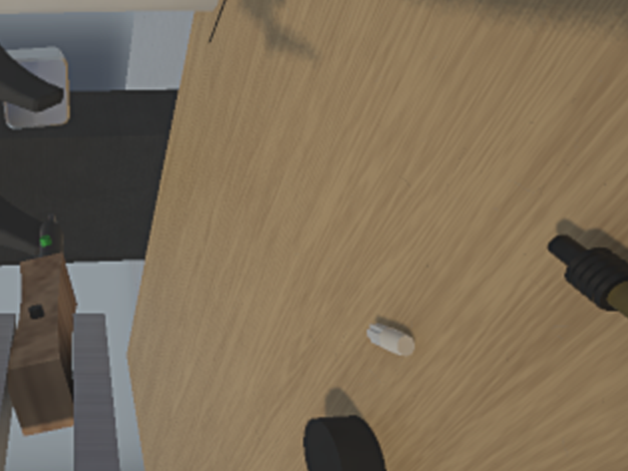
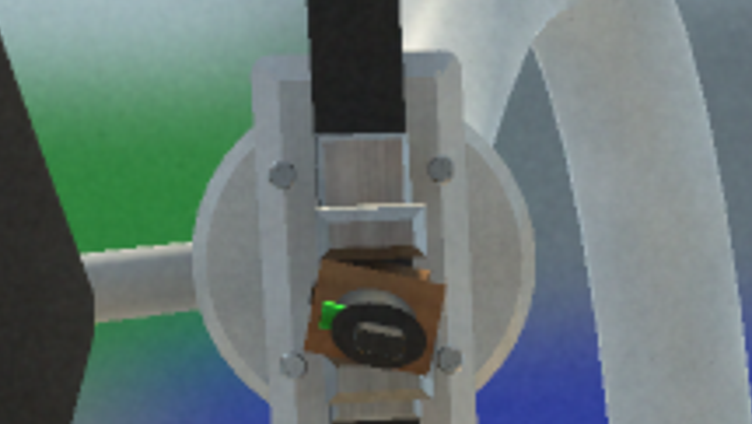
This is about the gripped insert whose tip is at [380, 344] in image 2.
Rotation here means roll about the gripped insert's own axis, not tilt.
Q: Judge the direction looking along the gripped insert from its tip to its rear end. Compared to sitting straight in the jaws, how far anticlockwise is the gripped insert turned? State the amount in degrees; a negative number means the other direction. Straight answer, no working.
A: -14
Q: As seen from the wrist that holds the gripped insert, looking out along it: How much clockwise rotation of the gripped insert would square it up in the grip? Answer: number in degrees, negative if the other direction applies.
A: +14
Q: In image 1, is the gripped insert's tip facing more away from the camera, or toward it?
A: Away
